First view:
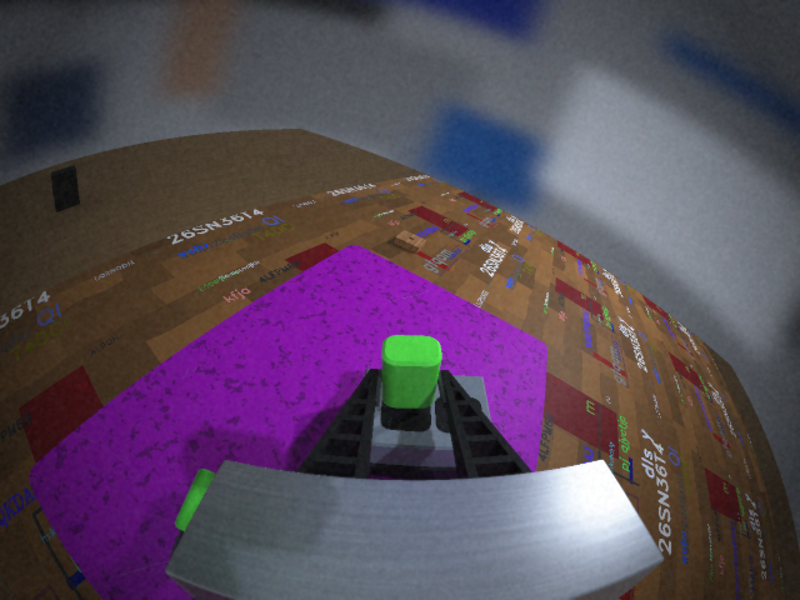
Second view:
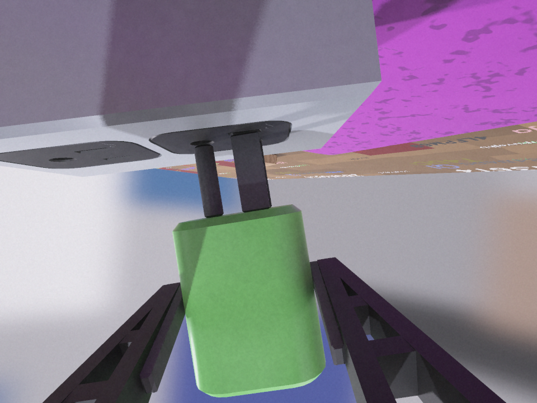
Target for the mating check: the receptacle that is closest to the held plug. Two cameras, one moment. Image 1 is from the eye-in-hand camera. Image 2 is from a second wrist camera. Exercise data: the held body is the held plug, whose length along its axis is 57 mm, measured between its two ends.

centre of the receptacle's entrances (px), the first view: (406, 411)
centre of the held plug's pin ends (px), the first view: (406, 411)
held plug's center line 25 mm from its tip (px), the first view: (408, 386)
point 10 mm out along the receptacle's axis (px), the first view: (407, 402)
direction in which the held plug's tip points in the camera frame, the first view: [-0.04, 0.82, 0.58]
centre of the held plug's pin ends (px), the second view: (226, 142)
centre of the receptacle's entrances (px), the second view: (226, 140)
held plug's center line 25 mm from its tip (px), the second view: (242, 242)
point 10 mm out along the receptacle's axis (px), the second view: (230, 180)
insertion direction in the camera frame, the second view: [-0.12, -0.99, 0.00]
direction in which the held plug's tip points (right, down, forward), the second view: [-0.16, -0.99, 0.00]
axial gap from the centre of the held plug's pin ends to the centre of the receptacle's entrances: 0 mm
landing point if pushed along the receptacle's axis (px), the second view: (226, 140)
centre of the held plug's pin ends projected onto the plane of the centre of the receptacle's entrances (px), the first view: (406, 411)

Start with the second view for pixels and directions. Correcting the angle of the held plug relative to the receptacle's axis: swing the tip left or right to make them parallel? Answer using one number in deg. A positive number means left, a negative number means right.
-2
